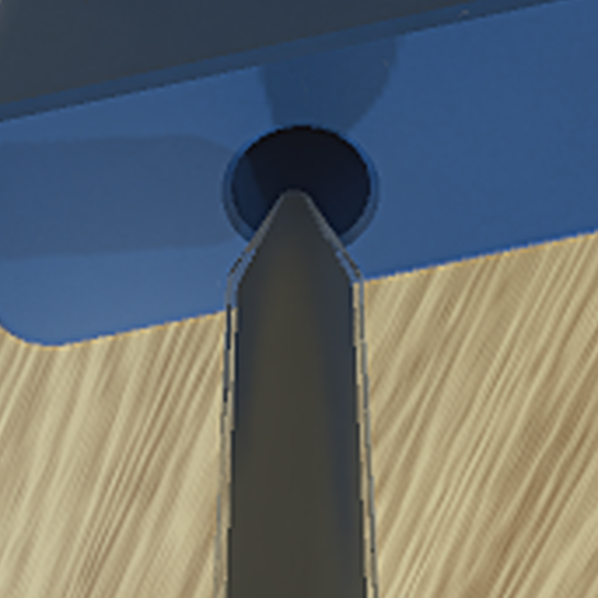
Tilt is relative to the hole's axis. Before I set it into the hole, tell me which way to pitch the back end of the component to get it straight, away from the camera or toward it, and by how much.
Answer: Toward the camera by 11.4°

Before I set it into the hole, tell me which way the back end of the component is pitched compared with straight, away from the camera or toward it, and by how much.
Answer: Away from the camera by 11.4°

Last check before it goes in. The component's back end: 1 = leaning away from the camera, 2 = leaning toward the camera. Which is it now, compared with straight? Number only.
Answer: 1

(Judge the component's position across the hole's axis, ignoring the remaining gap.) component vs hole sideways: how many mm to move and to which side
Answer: 0.7 mm, right

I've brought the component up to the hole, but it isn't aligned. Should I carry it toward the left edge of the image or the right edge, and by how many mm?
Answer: The right edge, 0.7 mm

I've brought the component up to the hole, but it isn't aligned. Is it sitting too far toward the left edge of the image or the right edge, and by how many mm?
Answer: The left edge, 0.7 mm
